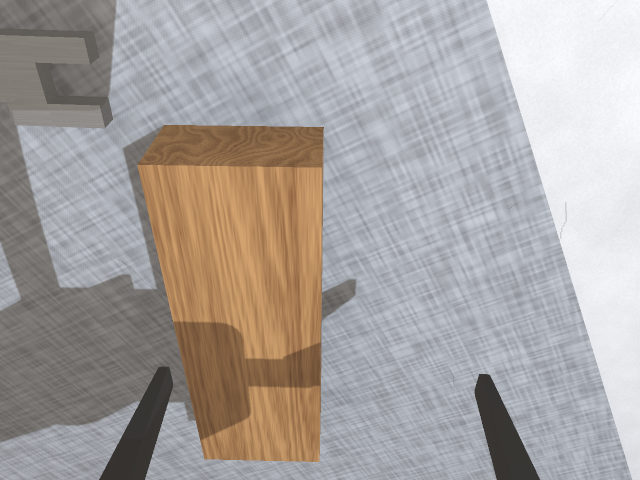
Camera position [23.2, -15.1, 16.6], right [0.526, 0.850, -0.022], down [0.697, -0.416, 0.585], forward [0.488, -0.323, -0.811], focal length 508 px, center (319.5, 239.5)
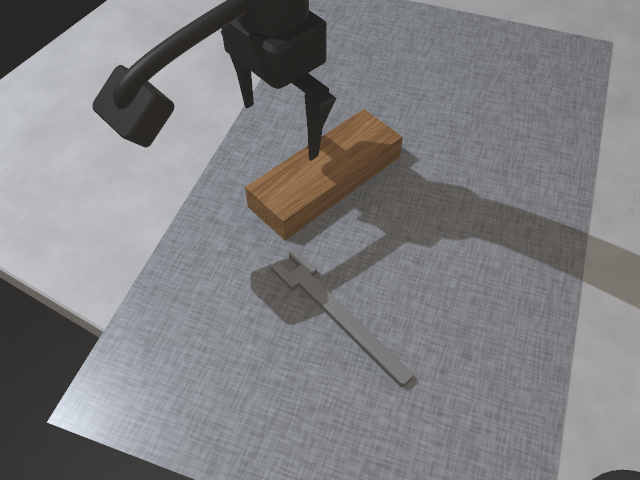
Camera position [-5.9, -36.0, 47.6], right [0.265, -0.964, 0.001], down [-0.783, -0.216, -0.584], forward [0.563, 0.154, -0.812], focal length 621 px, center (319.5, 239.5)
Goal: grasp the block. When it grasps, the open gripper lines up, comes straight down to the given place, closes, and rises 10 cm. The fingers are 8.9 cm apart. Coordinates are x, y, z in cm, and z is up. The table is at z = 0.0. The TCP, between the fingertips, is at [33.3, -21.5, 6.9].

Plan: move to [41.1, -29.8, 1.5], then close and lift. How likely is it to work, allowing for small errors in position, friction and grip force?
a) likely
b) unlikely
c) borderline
a

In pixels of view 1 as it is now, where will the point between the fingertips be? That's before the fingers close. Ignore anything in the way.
[264, 433]

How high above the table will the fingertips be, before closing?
1.5 cm
